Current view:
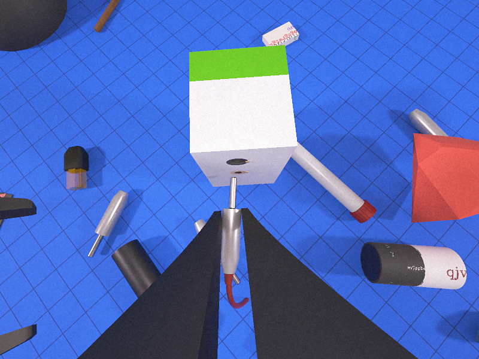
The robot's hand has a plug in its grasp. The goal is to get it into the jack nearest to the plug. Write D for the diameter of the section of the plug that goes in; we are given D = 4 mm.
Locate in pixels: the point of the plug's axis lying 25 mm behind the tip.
[231, 221]
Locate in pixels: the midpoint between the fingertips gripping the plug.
[231, 214]
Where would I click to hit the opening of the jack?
[238, 172]
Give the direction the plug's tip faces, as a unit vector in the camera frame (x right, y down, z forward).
[0.05, -0.99, 0.10]
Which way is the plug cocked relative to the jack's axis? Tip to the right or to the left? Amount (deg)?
6 deg right
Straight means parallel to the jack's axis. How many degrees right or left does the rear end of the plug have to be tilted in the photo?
6° right.
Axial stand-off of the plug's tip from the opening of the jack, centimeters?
0.25 cm
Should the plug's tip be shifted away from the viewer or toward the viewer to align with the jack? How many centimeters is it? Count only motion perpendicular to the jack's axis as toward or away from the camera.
Hard to tell from this view: probably between 0.40 cm toward and 0.70 cm away. I'd look again from closer, or from another side.
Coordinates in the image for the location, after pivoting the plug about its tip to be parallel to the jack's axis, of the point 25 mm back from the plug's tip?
[235, 221]
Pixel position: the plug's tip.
[233, 177]
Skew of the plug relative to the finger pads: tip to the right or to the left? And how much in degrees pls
9 deg right
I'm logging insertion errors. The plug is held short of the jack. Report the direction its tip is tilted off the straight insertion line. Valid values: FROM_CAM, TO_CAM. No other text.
TO_CAM
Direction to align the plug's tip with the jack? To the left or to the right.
Right
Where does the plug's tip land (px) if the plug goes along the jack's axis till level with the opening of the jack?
[233, 173]
